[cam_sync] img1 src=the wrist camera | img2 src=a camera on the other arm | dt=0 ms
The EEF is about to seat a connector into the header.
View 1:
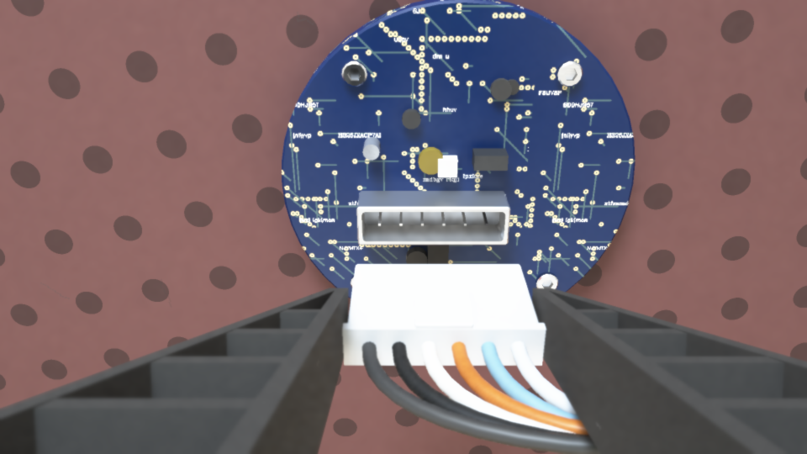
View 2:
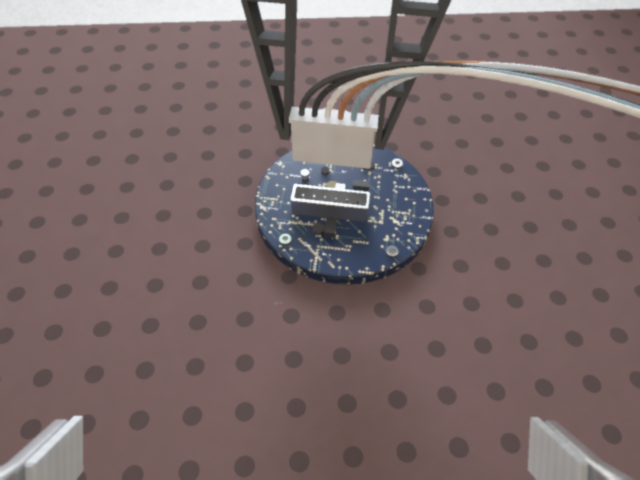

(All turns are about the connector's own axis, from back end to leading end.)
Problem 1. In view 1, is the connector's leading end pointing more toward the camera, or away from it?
away

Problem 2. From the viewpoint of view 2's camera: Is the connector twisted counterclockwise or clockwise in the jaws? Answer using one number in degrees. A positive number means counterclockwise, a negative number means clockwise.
0
